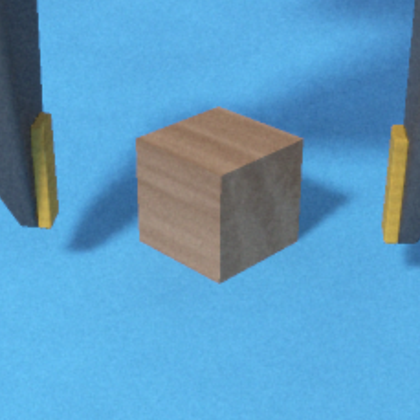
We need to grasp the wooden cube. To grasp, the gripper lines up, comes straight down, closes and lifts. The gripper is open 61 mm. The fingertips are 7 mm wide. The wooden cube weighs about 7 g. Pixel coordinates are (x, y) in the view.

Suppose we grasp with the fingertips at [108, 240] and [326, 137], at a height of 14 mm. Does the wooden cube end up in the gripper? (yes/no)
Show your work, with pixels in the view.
Way in: clear.
The fingers overlap it by 9 mm from their tips.
Width at the pads: 22 mm
Once gripped, the pads press on it head-on.
Weight: about 7 g
Center of mass: [219, 191], 3 mm horizontally from the middle of where it's gripped
The pads can hold that.
Answer: yes
